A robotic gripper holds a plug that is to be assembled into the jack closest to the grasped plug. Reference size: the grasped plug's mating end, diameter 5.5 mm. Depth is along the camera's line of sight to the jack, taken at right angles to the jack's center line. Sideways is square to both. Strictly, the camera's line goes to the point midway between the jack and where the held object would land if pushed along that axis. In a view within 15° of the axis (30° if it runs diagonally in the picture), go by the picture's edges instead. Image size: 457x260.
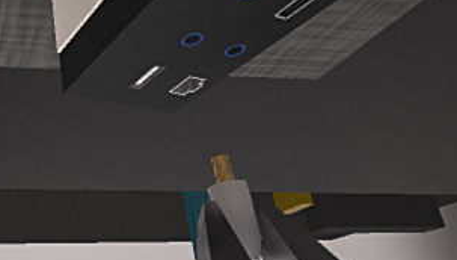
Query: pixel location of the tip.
(219, 155)

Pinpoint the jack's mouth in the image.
(192, 39)

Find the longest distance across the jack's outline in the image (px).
17 px

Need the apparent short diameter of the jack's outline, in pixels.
9 px

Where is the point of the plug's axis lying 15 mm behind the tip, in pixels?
(229, 197)

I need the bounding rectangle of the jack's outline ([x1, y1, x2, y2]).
[184, 34, 200, 44]

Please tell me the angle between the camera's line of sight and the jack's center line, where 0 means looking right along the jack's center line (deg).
57°

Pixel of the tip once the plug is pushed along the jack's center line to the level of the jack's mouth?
(193, 37)

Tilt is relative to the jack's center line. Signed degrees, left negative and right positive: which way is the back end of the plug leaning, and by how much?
+2°

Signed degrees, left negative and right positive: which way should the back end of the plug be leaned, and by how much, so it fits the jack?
-2°

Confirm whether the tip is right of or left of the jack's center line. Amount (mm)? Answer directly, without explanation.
right, 0.5 mm

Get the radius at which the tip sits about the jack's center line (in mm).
1.2 mm
